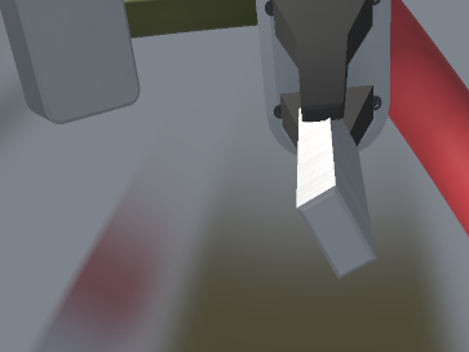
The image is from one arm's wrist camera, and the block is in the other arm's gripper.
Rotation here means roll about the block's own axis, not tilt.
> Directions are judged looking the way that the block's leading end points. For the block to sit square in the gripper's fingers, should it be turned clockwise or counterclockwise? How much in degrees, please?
Counterclockwise, 26°
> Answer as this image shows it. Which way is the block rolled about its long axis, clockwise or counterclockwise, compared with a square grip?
Counterclockwise
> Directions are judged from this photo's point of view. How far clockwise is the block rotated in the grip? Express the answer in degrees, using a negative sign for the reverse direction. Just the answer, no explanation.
-26
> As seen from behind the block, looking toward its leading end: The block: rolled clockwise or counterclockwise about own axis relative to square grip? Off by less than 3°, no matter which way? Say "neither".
Clockwise
